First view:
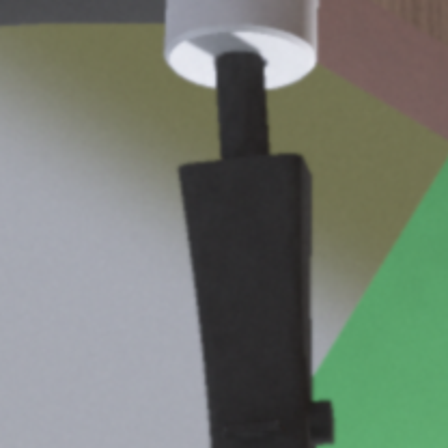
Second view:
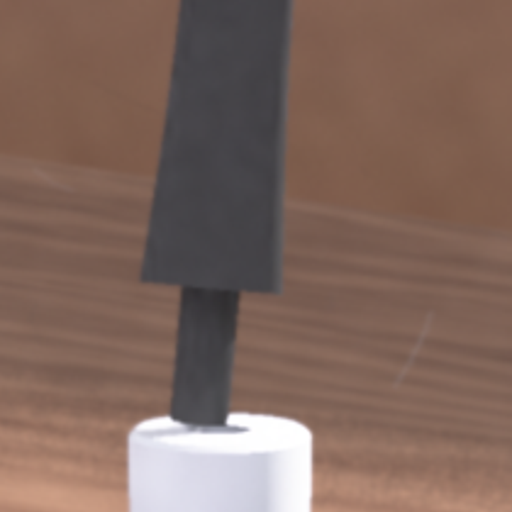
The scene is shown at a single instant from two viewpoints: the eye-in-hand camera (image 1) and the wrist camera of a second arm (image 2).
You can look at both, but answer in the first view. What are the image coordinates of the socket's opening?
(240, 62)

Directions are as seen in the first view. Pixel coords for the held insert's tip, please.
(239, 59)

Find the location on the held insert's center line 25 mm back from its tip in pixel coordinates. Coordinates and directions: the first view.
(260, 385)

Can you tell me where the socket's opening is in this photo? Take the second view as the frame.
(219, 429)

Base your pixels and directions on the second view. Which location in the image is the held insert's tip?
(198, 423)

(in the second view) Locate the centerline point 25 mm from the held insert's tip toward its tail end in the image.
(234, 33)

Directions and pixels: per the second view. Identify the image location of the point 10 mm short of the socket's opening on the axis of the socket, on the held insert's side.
(219, 274)

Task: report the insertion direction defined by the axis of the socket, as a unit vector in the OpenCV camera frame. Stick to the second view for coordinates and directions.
[0.00, 0.99, 0.15]

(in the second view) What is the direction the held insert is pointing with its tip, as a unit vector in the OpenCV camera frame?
[-0.09, 0.99, 0.08]

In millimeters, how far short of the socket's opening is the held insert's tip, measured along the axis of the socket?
0 mm

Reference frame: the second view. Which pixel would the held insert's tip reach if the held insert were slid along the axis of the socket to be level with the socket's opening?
(198, 429)

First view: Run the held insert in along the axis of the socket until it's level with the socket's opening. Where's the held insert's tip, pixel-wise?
(239, 54)

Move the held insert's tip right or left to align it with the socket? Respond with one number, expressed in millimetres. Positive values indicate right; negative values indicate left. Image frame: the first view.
0

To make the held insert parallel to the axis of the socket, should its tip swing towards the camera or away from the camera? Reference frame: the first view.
away

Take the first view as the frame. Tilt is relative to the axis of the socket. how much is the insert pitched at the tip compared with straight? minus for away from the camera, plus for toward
+4°

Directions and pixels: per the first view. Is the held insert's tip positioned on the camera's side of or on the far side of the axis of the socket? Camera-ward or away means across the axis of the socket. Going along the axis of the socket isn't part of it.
camera's side

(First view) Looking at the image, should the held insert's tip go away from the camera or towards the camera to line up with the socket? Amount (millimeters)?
away, 1 mm
